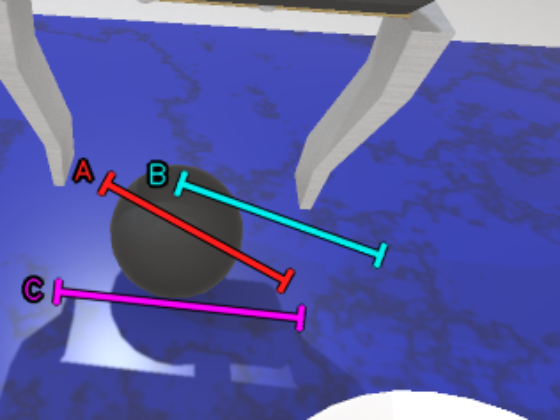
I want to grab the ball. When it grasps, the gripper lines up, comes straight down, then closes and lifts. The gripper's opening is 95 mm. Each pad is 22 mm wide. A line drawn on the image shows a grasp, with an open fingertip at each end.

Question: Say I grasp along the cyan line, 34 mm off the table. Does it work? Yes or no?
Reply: No
